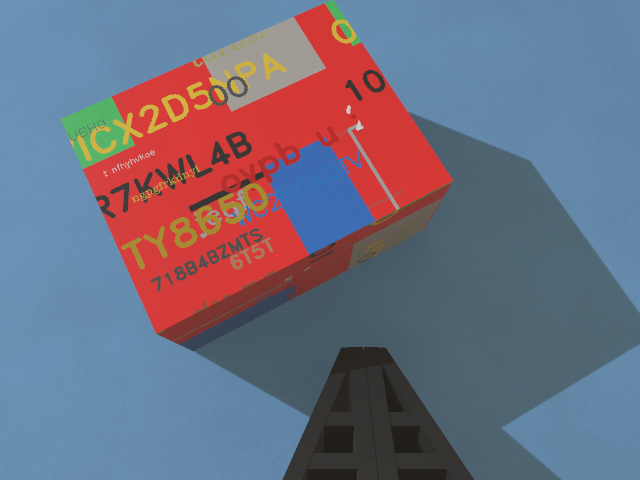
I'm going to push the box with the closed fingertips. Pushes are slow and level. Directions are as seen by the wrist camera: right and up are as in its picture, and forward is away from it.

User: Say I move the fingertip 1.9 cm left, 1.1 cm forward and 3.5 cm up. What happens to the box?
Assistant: It slides along with almost no turn.

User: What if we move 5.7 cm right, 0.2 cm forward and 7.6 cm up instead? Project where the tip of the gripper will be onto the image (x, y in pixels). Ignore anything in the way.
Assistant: [618, 27]

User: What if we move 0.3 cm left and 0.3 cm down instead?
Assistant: [350, 386]

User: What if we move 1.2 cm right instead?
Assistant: [415, 372]
